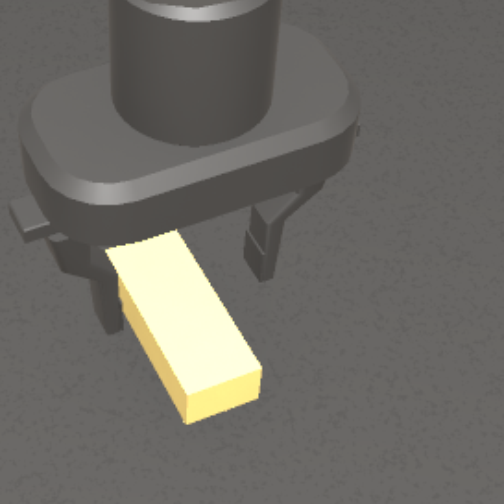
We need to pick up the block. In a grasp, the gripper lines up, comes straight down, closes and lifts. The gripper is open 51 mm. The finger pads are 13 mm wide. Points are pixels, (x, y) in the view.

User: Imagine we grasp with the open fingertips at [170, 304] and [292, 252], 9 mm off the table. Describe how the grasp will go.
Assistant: A finger hits the block on the way in.
